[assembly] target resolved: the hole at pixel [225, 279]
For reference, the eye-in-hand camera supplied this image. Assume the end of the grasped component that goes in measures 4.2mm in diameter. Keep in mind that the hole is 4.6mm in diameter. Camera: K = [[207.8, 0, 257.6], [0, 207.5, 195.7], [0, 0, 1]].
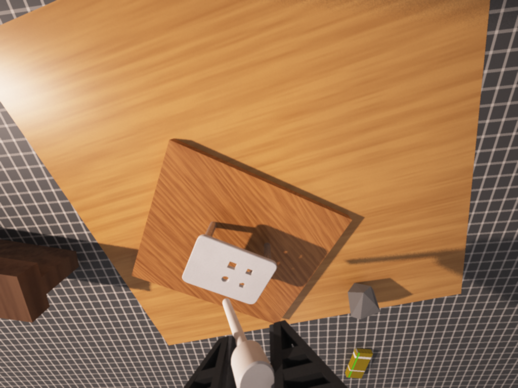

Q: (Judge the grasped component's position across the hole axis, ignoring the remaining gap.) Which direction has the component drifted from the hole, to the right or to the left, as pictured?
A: It has drifted to the right.
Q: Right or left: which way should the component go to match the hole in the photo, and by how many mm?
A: Left, 3.4 mm
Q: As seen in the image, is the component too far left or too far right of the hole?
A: Too far right
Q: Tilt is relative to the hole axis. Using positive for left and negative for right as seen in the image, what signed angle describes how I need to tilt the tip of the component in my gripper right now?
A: -11°
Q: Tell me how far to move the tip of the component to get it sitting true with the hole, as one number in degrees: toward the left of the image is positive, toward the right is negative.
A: -11°
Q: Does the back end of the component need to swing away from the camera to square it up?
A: Yes
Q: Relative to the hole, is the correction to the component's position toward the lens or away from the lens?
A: Away from the lens
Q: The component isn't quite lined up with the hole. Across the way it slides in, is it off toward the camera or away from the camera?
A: toward
